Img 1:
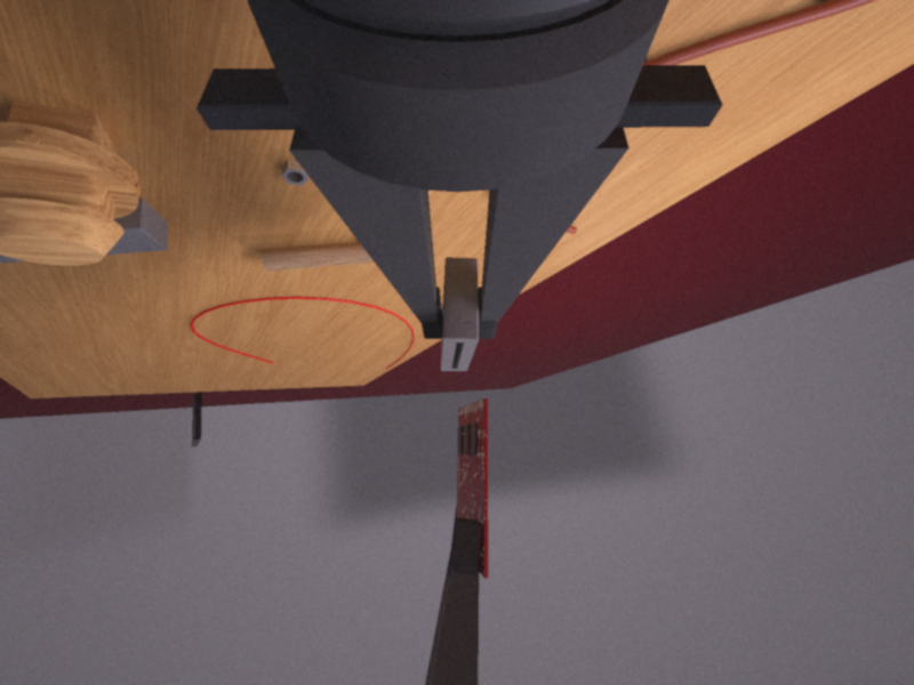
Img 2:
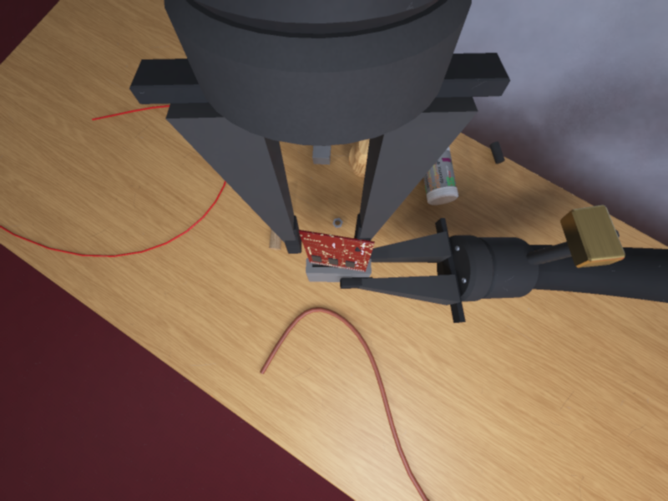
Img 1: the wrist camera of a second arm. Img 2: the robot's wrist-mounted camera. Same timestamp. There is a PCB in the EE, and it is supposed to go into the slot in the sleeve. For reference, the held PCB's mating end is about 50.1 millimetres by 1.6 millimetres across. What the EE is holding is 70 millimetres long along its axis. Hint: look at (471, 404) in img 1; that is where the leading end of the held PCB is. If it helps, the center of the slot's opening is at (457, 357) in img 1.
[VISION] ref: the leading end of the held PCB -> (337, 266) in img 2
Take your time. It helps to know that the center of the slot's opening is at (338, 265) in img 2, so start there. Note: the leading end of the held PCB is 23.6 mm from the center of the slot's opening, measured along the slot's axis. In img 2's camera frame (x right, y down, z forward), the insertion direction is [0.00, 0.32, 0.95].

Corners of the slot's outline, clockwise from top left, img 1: (456, 342), (464, 342), (457, 368), (451, 368)
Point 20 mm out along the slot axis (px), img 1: (456, 396)
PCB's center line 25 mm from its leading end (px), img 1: (470, 456)
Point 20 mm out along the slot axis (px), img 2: (339, 259)
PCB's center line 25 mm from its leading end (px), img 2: (337, 257)
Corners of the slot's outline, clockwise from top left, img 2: (312, 263), (365, 264), (365, 267), (311, 267)
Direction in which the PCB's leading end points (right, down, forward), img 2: [0.02, 0.33, 0.94]
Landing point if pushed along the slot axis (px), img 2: (337, 273)
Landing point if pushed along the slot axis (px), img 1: (471, 358)

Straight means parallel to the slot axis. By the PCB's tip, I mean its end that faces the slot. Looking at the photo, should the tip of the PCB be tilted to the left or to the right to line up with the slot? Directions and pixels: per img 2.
To the left.

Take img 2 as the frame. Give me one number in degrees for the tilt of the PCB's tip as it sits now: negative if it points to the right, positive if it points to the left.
-1.6°

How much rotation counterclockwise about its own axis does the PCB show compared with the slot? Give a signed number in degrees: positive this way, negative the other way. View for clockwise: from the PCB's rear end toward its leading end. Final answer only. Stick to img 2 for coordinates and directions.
-9.6

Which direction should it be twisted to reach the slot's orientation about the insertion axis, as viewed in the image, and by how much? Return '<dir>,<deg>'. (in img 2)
counterclockwise,9.6

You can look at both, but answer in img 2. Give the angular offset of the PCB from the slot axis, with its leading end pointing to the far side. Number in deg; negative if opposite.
-0.5

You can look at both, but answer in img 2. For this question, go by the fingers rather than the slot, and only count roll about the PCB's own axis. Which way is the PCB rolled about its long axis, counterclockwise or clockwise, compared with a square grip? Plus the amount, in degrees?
12.5 degrees clockwise

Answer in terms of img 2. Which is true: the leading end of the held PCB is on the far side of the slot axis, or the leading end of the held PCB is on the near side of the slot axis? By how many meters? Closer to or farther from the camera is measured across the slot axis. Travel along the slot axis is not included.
0.007 m to the near side

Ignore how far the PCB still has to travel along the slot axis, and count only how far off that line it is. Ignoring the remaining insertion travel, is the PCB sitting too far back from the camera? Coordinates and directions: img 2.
No.
